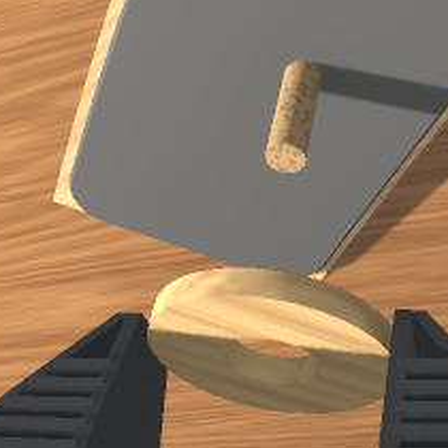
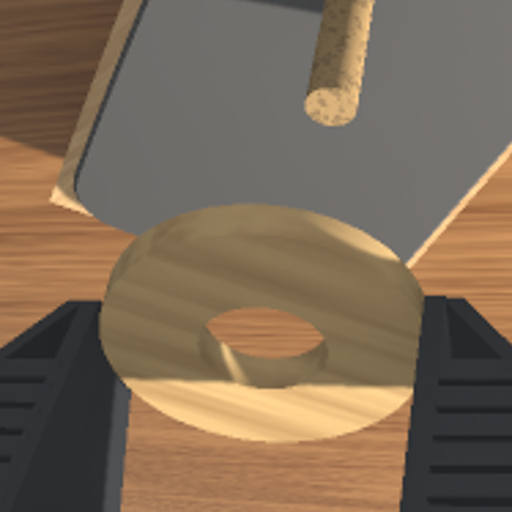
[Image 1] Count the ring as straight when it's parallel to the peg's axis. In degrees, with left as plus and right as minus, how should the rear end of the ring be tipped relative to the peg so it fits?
-1.9°

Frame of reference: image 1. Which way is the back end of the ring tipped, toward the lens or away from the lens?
Away from the lens

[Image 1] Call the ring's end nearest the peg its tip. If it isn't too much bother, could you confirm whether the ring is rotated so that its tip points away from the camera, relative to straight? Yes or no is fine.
No

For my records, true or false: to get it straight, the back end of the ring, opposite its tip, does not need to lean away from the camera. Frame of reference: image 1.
True

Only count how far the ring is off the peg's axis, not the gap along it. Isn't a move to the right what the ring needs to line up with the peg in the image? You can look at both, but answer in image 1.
No

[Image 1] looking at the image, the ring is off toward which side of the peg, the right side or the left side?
the right side
